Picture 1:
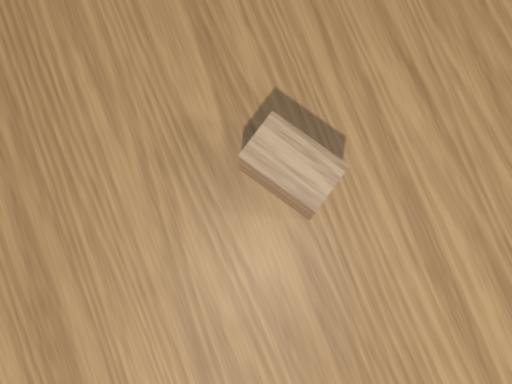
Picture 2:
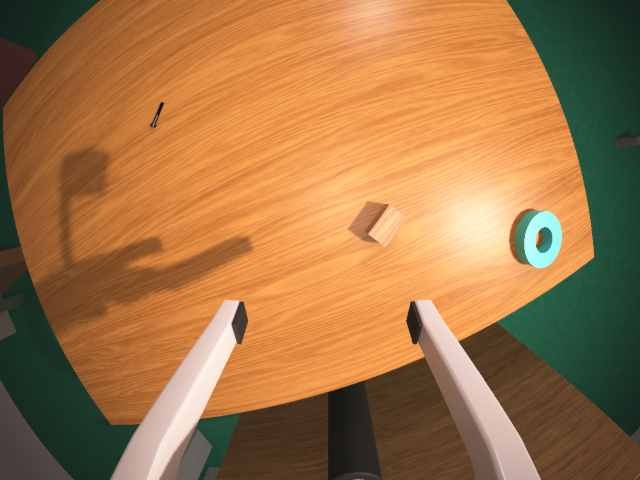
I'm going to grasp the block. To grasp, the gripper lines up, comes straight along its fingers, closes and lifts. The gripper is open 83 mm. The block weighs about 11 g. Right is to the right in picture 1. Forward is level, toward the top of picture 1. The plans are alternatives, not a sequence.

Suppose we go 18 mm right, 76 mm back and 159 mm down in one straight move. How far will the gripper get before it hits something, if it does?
About 173 mm

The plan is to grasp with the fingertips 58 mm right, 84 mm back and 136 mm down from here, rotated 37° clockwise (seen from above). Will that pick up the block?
No.

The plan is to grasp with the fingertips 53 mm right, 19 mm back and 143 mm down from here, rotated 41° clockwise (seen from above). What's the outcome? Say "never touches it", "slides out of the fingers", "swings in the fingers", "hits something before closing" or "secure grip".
hits something before closing

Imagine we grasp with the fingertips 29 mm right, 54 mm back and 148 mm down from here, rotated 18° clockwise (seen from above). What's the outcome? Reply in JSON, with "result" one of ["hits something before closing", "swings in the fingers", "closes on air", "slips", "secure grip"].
{"result": "secure grip"}

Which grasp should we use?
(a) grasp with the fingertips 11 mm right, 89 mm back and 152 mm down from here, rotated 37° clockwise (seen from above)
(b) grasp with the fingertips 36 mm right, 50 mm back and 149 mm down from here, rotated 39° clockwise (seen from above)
(b)

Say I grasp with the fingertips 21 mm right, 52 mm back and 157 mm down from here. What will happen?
A finger hits the table on the way in.
